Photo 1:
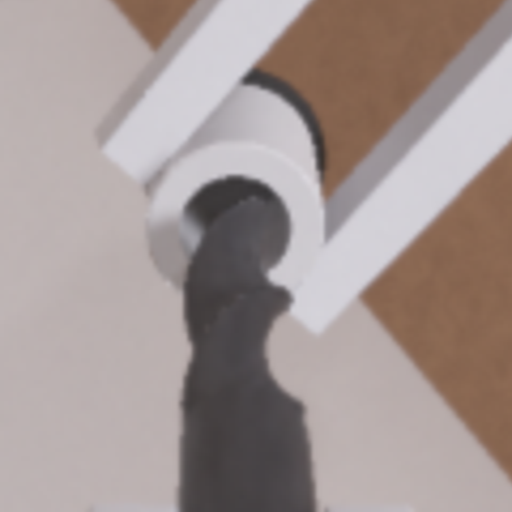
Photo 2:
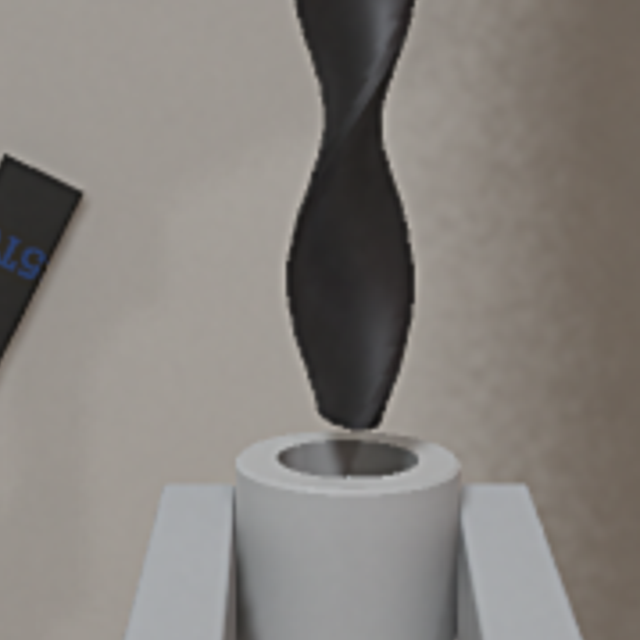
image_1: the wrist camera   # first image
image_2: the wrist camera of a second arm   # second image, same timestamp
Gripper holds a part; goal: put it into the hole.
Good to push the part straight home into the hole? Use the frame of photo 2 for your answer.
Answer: Yes. It's lined up and straight, so push it straight in.
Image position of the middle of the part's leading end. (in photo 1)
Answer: [235, 241]
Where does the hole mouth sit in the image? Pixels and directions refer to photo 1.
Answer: [235, 229]
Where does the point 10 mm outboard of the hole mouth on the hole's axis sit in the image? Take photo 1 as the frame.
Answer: [236, 259]
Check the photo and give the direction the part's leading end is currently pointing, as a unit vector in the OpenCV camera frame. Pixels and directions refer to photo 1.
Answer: [0.02, -0.38, 0.93]
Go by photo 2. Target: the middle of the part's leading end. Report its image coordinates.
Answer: [348, 415]
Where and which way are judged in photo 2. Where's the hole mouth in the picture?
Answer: [347, 458]
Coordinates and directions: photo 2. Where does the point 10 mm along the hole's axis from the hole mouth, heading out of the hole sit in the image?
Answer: [349, 346]
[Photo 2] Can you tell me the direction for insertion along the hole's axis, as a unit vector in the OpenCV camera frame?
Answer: [-0.01, 0.98, 0.18]
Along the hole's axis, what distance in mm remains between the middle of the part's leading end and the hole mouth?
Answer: 4 mm
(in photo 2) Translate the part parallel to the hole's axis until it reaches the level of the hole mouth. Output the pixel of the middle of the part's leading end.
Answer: [347, 458]
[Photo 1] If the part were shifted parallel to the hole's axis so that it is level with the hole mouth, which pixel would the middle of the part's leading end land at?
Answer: [235, 229]
